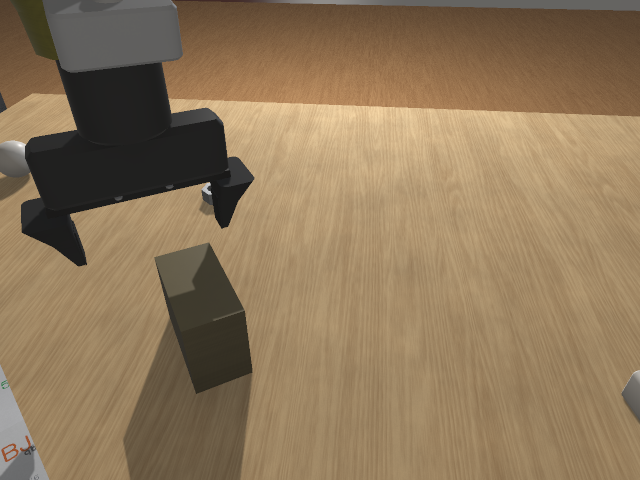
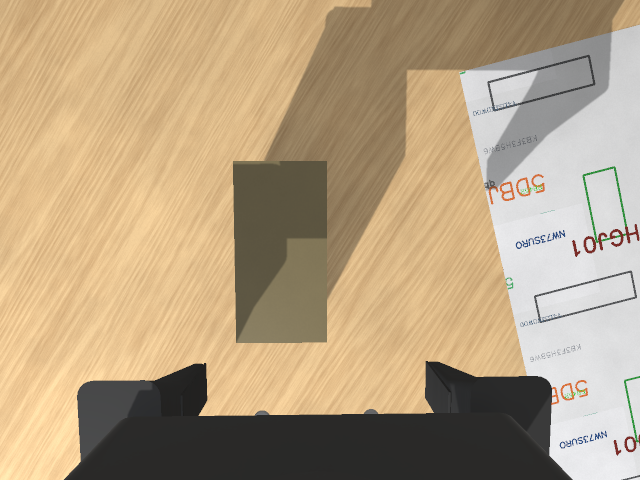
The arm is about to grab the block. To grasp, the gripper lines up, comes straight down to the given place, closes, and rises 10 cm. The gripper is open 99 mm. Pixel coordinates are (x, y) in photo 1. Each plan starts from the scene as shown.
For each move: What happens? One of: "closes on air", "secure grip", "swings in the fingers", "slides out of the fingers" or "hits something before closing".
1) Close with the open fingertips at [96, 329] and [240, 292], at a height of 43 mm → secure grip
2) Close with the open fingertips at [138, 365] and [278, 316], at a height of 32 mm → secure grip
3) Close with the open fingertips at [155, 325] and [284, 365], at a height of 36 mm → slides out of the fingers
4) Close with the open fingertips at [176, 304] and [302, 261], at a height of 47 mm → hits something before closing
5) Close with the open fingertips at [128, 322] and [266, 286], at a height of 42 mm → secure grip
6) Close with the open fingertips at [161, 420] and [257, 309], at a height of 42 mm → slides out of the fingers
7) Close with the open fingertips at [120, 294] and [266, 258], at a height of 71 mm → closes on air
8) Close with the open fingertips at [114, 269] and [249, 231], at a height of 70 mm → closes on air
